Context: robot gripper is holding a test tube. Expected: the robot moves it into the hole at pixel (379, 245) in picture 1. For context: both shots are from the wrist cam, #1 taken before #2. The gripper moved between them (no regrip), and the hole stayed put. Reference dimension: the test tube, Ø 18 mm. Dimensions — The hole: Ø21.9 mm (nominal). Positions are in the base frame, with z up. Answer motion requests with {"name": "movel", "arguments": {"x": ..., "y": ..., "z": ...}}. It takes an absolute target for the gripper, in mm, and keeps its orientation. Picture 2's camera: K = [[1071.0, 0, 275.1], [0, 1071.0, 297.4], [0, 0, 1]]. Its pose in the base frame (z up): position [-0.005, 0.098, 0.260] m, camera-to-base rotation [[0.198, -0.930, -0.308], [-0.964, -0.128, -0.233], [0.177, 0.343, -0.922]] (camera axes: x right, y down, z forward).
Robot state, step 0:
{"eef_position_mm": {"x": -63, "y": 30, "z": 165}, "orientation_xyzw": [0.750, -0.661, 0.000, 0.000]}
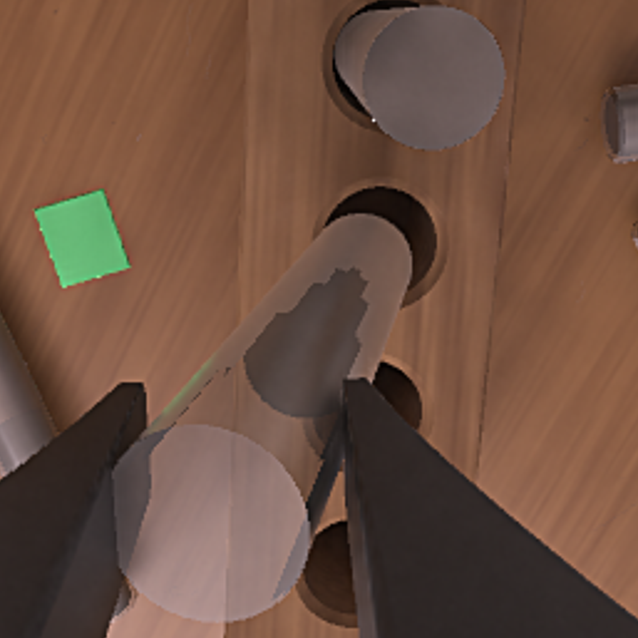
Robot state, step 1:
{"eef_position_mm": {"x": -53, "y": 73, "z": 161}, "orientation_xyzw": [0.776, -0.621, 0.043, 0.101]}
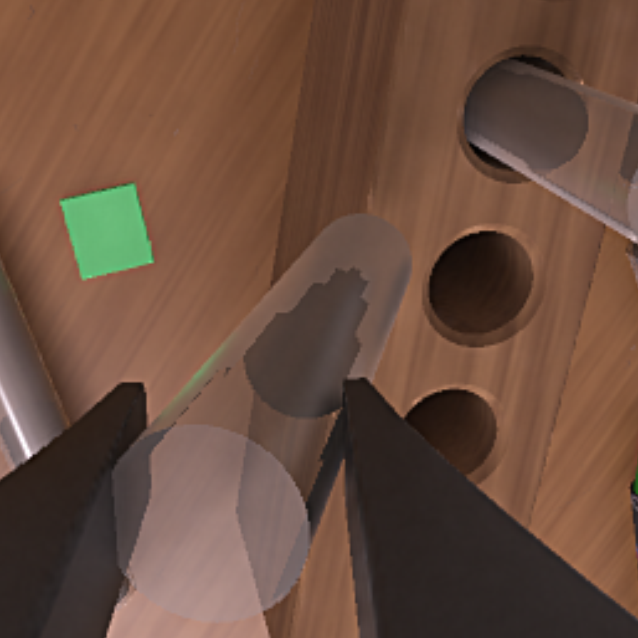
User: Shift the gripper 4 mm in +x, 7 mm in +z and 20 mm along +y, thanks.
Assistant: {"name": "movel", "arguments": {"x": -49, "y": 93, "z": 168}}

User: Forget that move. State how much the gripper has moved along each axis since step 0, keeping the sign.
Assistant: {"x": 10, "y": 43, "z": -4}
